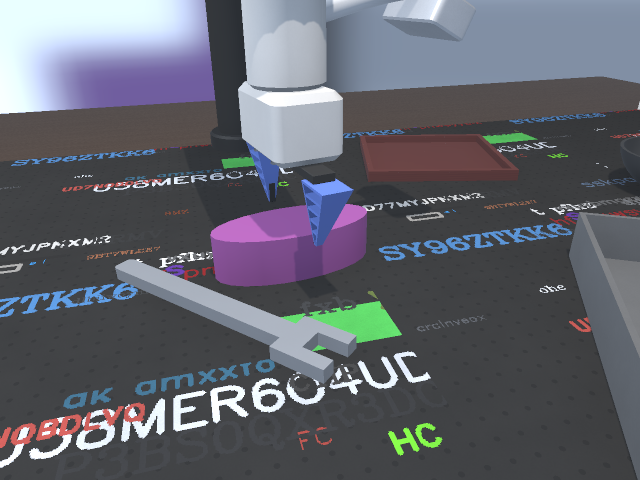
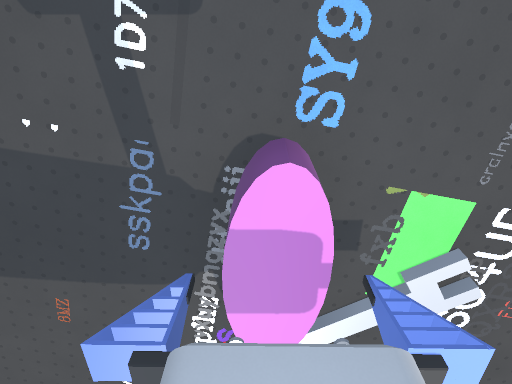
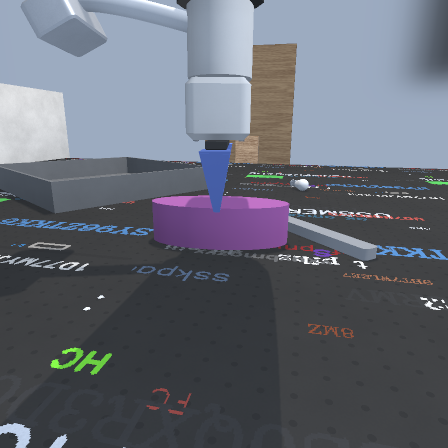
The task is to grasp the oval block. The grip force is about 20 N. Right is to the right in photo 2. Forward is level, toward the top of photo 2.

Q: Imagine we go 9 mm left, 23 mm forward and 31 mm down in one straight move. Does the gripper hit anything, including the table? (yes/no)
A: no
